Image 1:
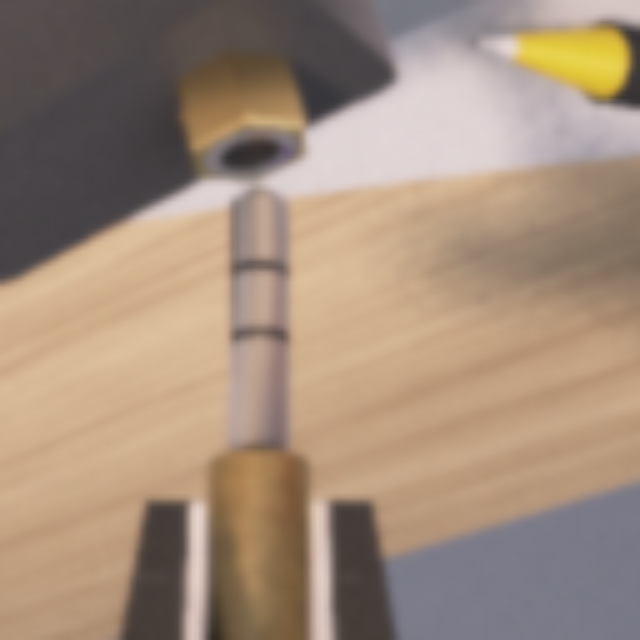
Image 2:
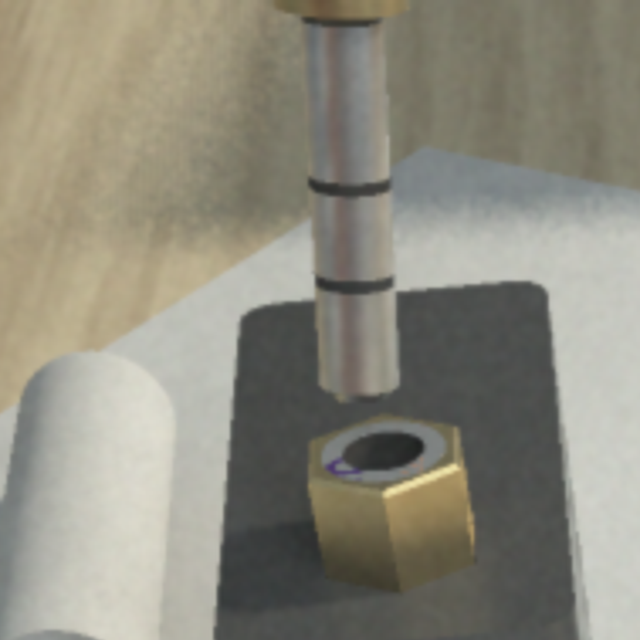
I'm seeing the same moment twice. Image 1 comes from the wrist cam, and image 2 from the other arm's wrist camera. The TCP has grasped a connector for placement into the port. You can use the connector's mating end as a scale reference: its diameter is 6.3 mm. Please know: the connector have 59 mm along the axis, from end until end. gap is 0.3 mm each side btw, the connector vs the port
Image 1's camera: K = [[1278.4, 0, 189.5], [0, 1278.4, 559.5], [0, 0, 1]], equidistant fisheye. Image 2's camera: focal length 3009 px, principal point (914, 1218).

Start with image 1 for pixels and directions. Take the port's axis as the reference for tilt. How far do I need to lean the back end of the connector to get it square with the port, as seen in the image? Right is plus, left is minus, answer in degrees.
12°
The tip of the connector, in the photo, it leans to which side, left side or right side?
right
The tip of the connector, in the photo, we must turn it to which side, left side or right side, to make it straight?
left
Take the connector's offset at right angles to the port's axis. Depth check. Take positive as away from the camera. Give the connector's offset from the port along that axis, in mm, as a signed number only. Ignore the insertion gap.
+1.4
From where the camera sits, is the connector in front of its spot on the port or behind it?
behind
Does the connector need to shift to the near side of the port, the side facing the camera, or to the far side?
near
